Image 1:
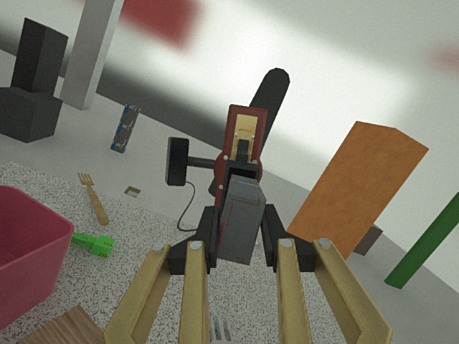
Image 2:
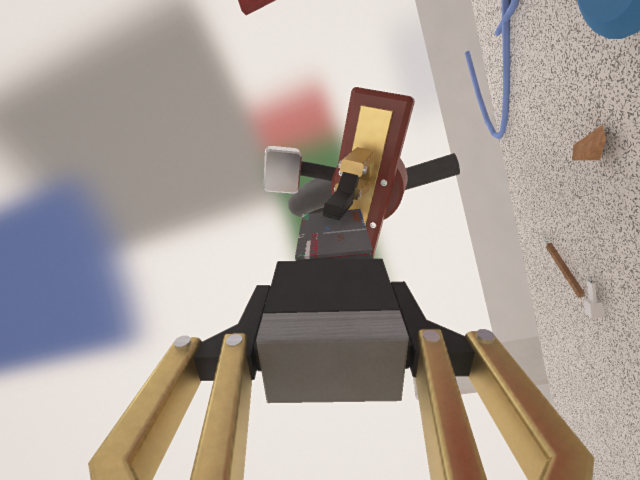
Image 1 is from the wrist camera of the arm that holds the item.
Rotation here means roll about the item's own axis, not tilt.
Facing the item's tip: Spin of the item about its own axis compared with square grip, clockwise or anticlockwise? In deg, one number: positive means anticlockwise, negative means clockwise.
16
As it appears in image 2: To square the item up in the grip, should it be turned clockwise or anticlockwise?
clockwise
